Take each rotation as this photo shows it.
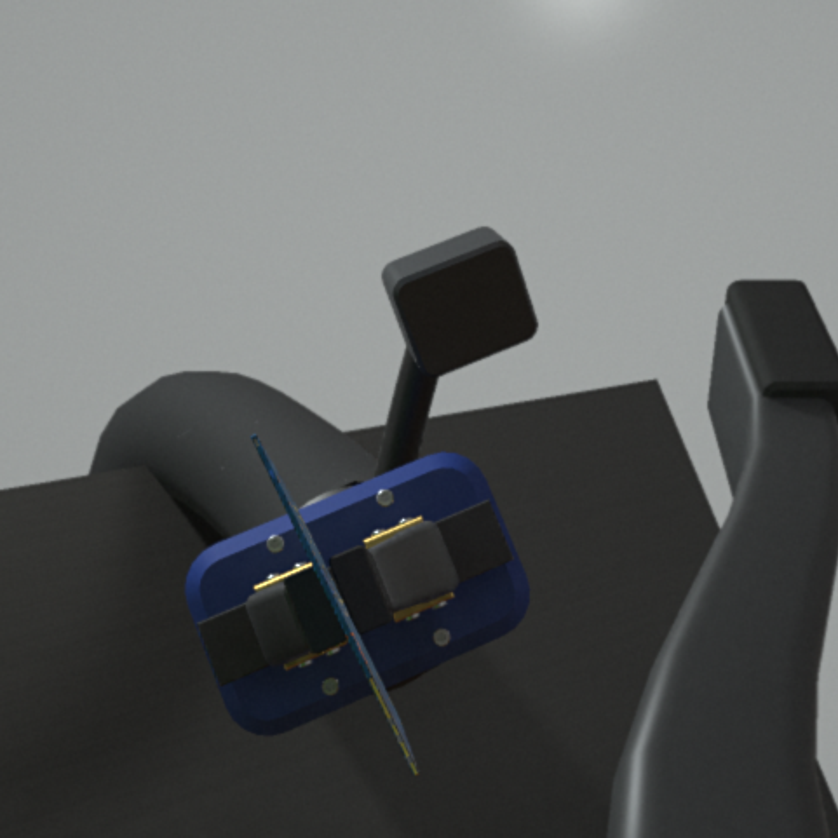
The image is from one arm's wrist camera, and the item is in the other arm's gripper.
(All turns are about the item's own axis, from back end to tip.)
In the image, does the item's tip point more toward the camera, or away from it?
toward
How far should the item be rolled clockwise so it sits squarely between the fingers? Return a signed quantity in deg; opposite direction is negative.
4
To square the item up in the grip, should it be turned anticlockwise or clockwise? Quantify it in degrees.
4 degrees clockwise
